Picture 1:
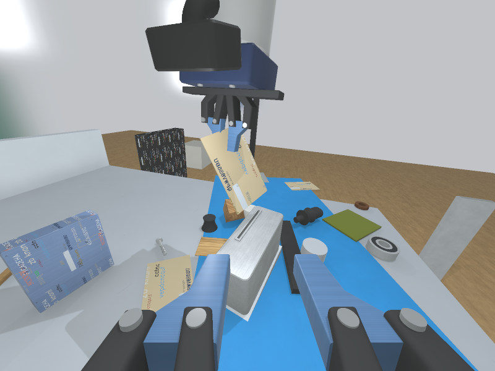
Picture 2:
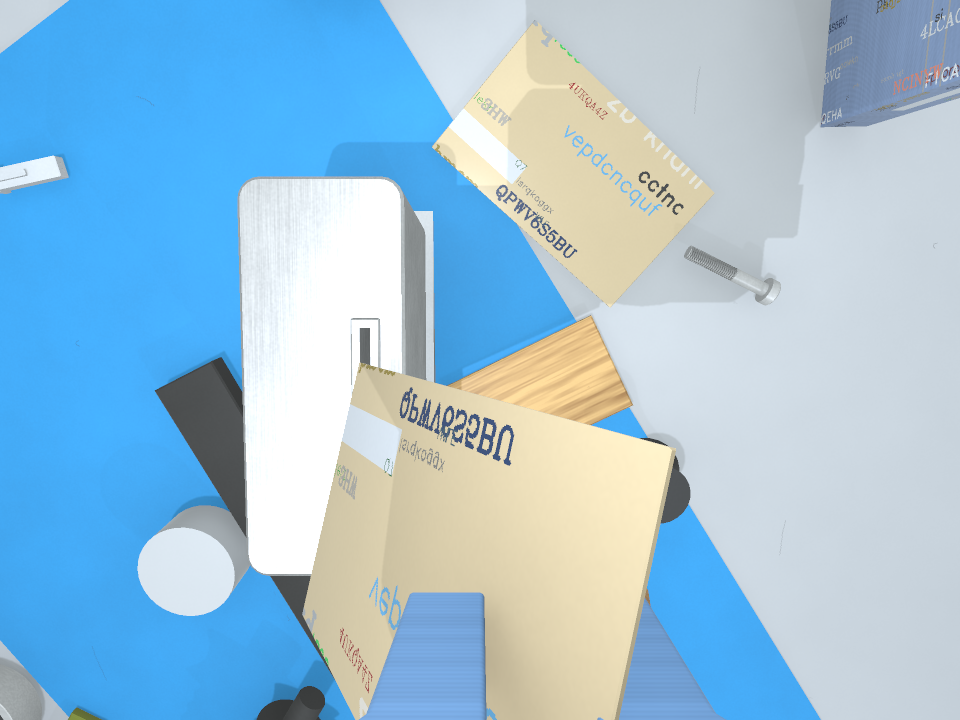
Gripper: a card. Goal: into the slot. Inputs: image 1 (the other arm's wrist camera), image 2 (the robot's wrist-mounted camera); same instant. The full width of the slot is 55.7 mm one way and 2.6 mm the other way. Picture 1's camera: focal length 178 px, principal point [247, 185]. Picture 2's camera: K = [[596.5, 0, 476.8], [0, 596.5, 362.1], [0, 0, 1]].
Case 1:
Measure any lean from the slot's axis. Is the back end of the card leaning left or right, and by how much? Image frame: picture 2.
Right, 29°
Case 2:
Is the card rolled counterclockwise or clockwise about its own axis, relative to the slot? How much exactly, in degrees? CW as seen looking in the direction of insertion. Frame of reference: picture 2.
Clockwise, 14 deg
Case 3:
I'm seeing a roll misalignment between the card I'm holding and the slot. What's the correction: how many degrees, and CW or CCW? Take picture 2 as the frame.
14° CCW
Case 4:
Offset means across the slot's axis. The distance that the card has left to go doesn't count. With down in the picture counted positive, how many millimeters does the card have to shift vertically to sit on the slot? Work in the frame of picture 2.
-5.5 mm
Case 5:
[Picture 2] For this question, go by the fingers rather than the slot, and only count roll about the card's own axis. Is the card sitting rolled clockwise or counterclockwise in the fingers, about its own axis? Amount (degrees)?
Clockwise, 14 deg
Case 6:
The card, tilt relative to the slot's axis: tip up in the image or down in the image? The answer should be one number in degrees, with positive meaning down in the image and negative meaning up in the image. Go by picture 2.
-2
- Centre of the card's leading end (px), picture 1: [253, 201]
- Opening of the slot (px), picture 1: [249, 222]
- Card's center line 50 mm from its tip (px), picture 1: [235, 162]
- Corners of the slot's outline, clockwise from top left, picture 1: [258, 209], [260, 210], [238, 238], [236, 237]
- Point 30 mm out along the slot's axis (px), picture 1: [250, 203]
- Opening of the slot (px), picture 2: [366, 435]
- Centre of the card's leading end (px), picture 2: [332, 487]
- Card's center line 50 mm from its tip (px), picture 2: [431, 585]
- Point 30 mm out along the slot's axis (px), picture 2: [339, 463]
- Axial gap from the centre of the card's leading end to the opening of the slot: 28.8 mm
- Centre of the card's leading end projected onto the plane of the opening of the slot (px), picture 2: [359, 456]
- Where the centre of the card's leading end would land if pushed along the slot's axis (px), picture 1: [252, 220]
